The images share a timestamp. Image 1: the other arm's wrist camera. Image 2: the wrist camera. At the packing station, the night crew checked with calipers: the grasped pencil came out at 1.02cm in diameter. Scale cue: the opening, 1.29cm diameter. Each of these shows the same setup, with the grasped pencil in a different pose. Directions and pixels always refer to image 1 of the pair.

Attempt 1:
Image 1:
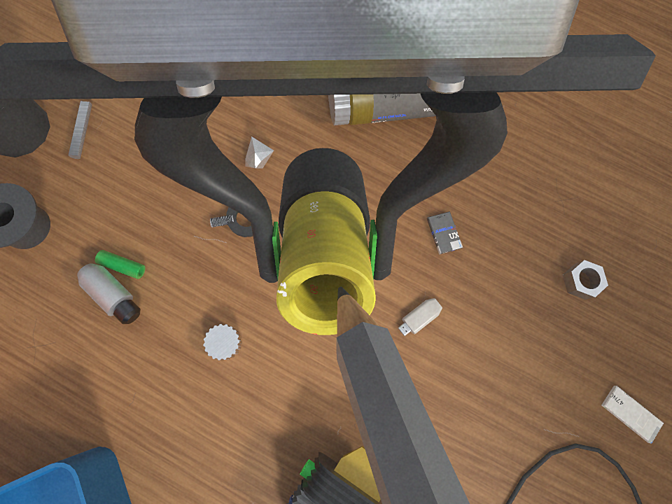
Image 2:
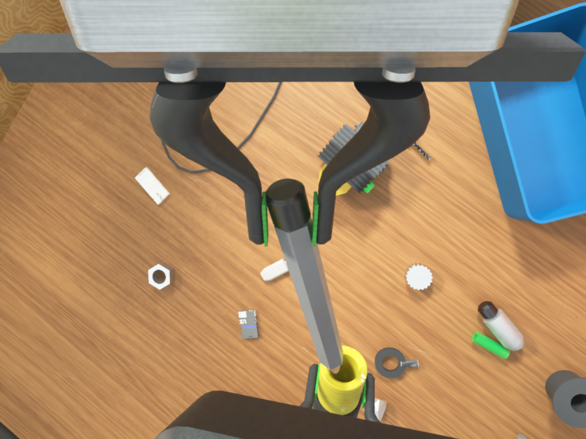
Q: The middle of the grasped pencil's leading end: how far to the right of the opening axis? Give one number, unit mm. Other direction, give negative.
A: +3.0
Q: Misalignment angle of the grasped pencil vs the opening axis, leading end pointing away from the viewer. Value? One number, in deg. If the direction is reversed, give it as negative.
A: +2
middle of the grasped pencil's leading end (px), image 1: (340,288)
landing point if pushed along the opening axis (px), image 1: (340,287)
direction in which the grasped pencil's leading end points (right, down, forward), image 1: [-0.23, -0.56, 0.80]

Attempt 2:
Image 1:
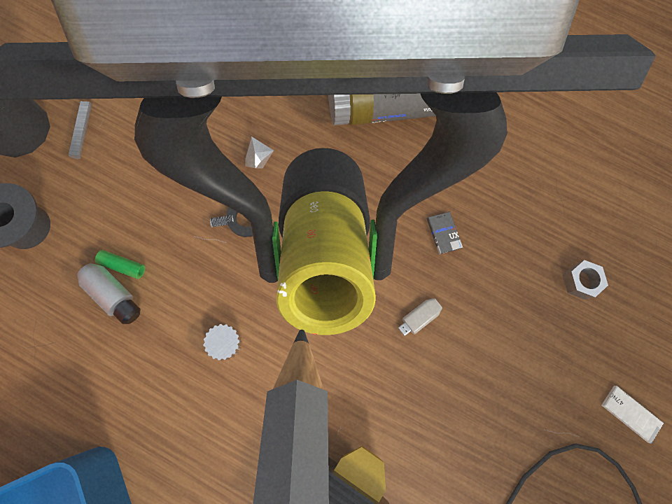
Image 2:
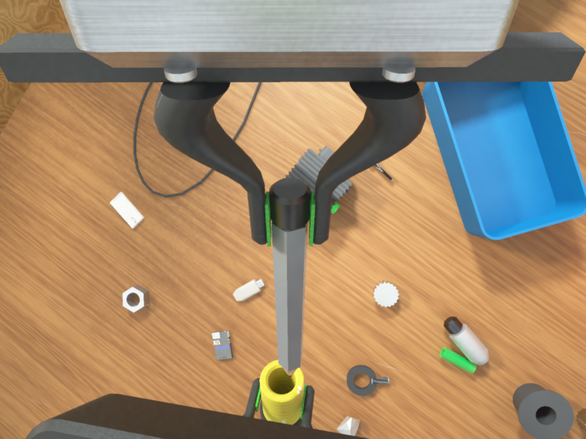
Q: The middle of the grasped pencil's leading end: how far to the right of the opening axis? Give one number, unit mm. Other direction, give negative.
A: -4.5
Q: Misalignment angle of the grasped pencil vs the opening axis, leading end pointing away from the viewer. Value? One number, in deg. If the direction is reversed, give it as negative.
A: +3
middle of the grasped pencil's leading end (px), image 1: (301,331)
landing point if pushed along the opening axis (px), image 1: (303,290)
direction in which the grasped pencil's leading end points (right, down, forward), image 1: [-0.02, -0.56, 0.83]
